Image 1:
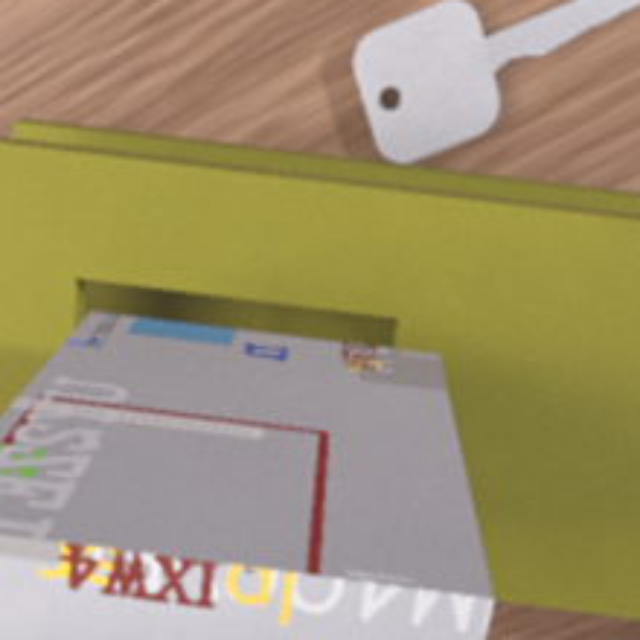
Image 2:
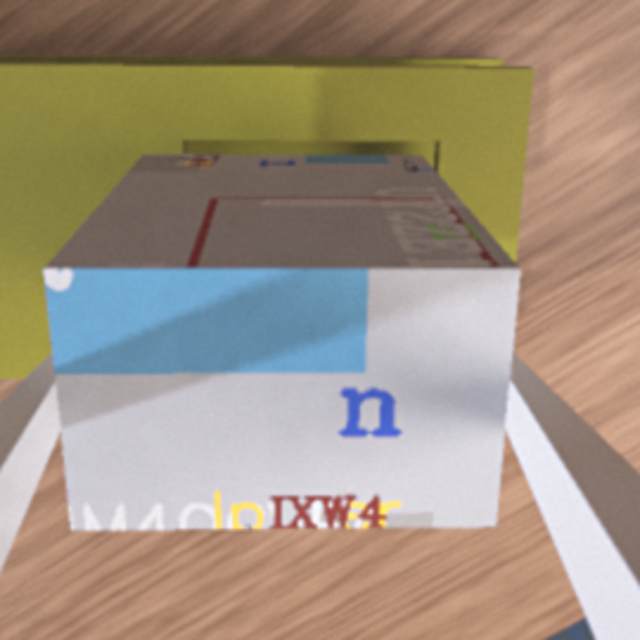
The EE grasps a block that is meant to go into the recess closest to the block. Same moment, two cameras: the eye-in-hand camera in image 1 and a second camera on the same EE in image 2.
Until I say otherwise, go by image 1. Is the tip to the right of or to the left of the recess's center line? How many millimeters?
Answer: Right, 5.9 mm

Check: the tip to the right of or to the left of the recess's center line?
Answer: Right

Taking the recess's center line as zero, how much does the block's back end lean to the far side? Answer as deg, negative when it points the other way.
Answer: 0.0

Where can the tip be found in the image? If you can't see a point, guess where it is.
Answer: (252, 438)

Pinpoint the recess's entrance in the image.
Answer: (226, 397)

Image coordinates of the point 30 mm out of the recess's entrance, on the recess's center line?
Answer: (206, 458)

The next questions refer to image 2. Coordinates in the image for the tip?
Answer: (283, 241)

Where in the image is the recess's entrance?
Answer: (310, 221)

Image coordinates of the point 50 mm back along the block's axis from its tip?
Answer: (283, 321)

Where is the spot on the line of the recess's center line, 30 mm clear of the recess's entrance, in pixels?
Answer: (315, 257)

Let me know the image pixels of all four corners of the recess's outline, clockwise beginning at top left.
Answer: (182, 139), (440, 141), (430, 297), (188, 297)

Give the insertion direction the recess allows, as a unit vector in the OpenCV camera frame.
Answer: [-0.02, -0.39, 0.92]

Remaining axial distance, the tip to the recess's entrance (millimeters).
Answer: 18.2 mm

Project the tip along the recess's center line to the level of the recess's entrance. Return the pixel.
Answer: (283, 220)

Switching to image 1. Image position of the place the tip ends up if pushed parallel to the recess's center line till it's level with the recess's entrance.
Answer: (260, 403)

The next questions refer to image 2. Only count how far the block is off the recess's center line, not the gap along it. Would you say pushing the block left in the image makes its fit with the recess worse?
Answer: Yes

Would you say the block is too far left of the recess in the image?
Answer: Yes
